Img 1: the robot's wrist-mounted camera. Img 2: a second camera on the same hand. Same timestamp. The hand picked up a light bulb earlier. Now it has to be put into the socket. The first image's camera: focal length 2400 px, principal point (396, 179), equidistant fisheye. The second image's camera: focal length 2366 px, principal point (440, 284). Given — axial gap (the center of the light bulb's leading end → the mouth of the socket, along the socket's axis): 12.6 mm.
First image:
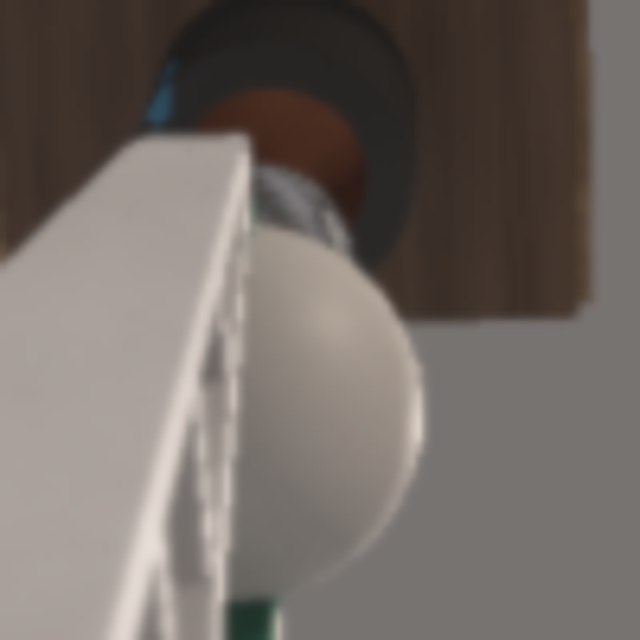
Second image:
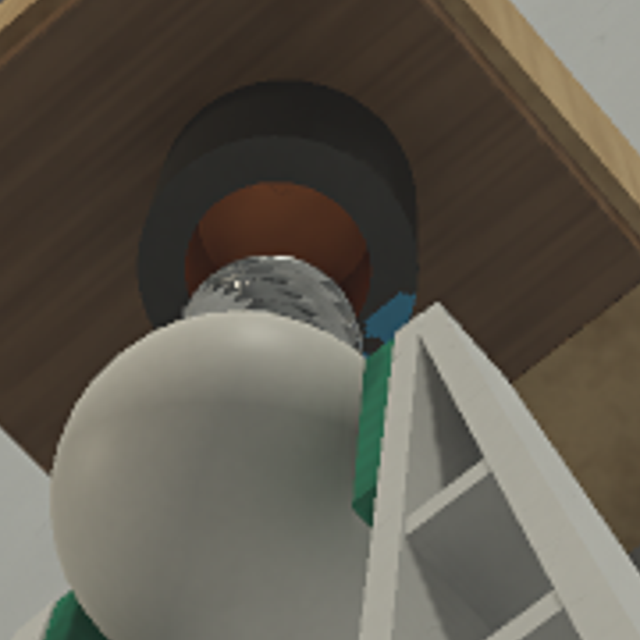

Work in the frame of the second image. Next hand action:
It's lined up and straight, so push it straight in.
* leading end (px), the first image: (258, 246)
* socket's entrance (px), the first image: (272, 178)
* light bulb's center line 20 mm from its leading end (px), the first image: (239, 373)
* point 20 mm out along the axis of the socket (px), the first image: (253, 290)
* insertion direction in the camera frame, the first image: [0.01, -0.35, 0.94]
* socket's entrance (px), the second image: (278, 271)
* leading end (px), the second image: (270, 337)
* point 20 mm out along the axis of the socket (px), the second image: (262, 377)
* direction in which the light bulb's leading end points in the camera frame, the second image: [0.00, -0.33, 0.94]
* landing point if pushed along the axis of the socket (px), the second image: (279, 273)
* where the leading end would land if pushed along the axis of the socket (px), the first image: (270, 178)
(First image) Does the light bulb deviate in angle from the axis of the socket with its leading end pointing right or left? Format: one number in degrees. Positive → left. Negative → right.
1
